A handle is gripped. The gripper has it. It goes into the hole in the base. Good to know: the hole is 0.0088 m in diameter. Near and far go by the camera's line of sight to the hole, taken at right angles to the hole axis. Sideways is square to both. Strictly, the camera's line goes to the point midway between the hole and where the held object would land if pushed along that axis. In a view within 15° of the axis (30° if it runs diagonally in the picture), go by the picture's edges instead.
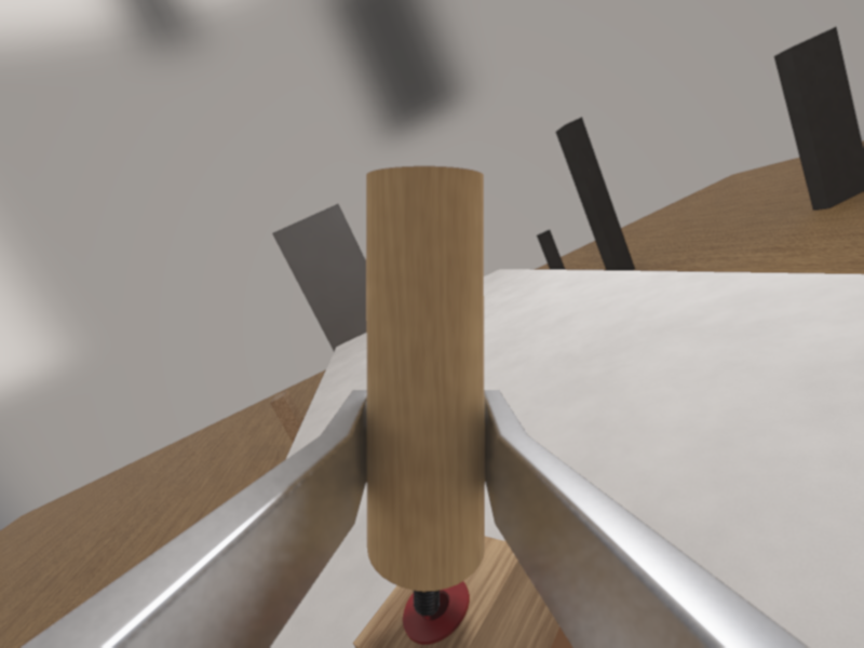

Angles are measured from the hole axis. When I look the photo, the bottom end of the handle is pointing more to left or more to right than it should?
left

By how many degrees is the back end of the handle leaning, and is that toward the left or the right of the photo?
22°, toward the right.

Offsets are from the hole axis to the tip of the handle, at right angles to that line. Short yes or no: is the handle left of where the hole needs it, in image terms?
Yes
